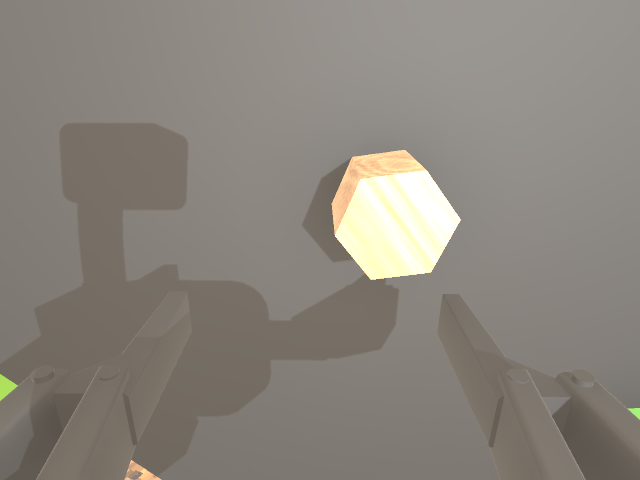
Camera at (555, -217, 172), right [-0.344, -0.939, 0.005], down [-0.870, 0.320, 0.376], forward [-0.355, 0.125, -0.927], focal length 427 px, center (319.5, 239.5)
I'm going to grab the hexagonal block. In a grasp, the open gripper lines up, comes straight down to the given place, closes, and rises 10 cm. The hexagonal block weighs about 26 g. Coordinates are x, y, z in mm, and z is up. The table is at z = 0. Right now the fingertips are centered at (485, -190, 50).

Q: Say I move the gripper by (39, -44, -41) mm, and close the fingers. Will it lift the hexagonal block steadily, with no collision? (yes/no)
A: no

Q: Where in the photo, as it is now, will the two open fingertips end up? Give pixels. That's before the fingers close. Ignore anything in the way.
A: (278, 134) and (498, 136)

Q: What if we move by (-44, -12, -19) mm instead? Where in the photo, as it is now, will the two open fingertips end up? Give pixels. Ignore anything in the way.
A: (277, 366) and (481, 367)

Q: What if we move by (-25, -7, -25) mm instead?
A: (249, 324) and (454, 326)

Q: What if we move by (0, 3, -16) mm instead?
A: (195, 290) and (420, 293)

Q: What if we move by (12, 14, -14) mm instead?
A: (149, 275) and (382, 277)

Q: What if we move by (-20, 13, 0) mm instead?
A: (181, 369) and (417, 371)

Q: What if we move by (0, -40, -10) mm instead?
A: (304, 260) and (546, 263)

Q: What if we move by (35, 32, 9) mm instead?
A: (28, 265) and (311, 267)
